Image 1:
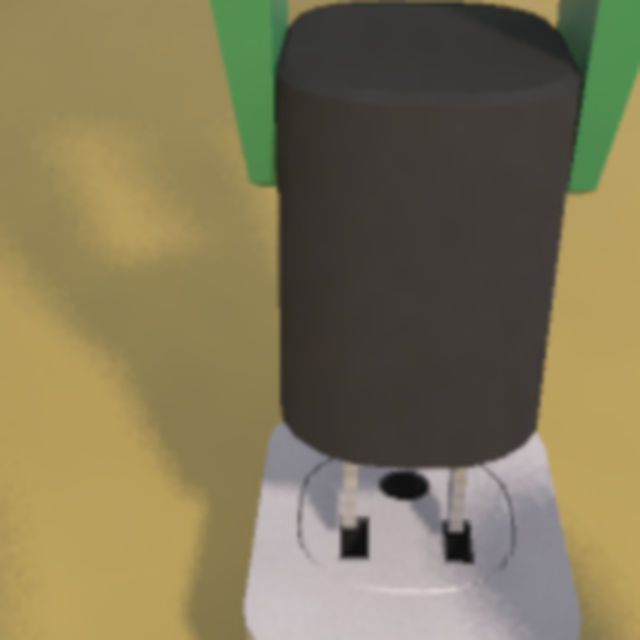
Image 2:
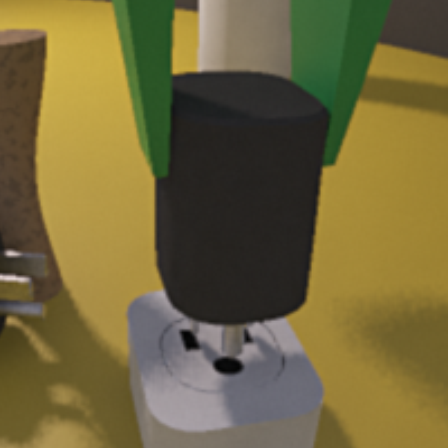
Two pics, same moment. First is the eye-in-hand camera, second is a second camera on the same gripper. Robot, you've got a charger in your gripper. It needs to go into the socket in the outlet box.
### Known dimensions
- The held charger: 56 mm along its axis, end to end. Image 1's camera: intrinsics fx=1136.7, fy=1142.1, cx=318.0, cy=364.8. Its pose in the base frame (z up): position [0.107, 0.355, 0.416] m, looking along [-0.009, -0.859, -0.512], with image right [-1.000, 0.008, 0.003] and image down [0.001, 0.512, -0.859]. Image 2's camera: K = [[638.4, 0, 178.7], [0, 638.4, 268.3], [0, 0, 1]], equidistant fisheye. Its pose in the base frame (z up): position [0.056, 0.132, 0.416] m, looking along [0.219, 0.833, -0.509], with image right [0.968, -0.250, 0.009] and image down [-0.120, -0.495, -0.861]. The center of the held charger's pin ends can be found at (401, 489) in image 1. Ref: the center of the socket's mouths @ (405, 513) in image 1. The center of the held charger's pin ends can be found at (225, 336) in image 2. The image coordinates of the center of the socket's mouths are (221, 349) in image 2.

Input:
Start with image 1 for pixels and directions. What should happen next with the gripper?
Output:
Shift the charger 0.6 mm right. Then guide it straight in.
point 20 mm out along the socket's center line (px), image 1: (412, 378)
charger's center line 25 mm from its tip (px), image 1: (410, 312)
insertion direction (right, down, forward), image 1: [0.00, 0.86, 0.51]
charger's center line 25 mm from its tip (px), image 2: (230, 238)
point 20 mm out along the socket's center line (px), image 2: (225, 274)
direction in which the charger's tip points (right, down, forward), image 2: [-0.01, 0.86, 0.51]
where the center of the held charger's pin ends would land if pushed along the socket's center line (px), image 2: (224, 349)
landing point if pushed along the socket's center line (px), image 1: (400, 513)
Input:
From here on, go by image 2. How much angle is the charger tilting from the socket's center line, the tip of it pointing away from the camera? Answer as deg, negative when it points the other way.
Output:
0
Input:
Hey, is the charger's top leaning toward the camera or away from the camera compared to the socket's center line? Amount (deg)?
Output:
0 degrees
